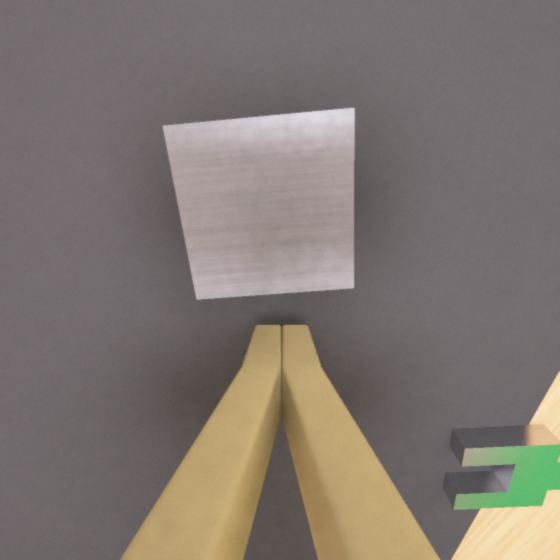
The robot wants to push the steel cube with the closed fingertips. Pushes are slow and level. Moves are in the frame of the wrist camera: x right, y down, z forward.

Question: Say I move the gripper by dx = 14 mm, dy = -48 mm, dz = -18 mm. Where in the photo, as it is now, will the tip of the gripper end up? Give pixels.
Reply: (327, 209)

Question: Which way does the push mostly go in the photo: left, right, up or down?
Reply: up

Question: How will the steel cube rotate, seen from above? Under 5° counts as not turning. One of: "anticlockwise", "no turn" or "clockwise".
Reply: anticlockwise

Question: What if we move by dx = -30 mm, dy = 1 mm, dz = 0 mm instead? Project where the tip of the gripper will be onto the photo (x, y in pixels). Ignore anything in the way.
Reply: (199, 353)

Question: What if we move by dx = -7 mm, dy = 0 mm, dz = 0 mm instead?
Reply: (262, 349)

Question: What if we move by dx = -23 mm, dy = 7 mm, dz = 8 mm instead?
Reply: (223, 363)

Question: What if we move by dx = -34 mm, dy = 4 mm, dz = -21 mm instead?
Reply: (169, 381)
